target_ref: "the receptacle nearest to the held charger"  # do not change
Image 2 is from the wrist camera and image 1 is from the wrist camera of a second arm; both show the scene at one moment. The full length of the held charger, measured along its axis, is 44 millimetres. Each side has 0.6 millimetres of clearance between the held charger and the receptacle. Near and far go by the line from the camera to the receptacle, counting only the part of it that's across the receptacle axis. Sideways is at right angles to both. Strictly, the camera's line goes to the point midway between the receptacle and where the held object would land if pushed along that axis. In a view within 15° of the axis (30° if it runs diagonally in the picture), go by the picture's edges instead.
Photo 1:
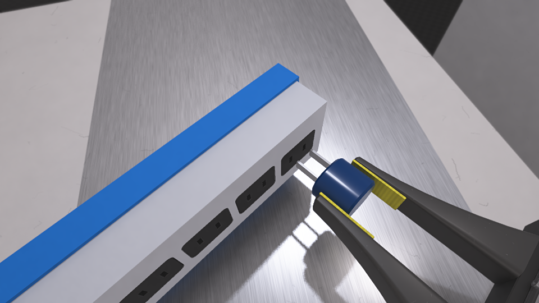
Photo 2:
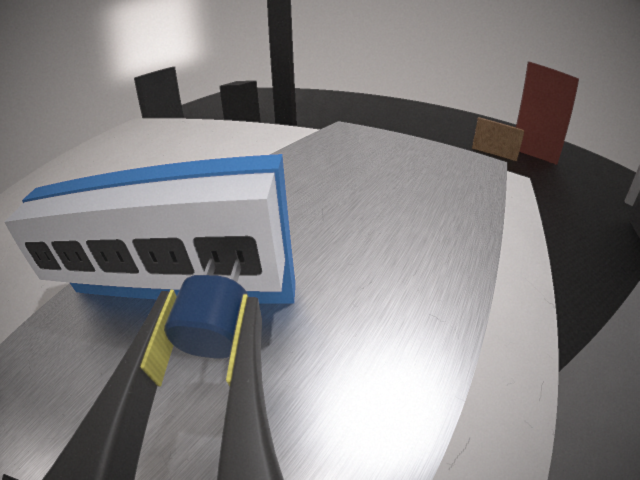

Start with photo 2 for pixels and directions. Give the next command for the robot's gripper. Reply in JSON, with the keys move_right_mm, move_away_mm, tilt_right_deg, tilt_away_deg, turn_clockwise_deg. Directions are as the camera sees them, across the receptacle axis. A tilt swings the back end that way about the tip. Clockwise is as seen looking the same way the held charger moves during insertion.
{"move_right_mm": 0.0, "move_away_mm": 0.3, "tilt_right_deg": 1, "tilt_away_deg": 1, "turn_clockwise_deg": -3}
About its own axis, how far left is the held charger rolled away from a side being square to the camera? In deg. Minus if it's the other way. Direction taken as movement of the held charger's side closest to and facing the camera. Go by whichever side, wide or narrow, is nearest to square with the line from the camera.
+24
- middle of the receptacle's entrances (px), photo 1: (297, 153)
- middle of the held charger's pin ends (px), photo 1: (303, 157)
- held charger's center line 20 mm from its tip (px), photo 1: (328, 176)
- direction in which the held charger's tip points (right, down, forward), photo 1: [-0.70, -0.57, 0.42]
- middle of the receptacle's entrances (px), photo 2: (227, 257)
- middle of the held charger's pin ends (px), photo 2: (225, 263)
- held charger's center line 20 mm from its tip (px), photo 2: (214, 295)
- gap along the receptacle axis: 0.46 cm
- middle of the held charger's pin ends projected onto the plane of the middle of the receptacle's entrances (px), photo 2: (227, 256)
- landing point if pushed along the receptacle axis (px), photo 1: (298, 153)
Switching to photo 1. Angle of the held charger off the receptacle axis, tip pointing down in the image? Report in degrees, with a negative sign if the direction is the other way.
+1
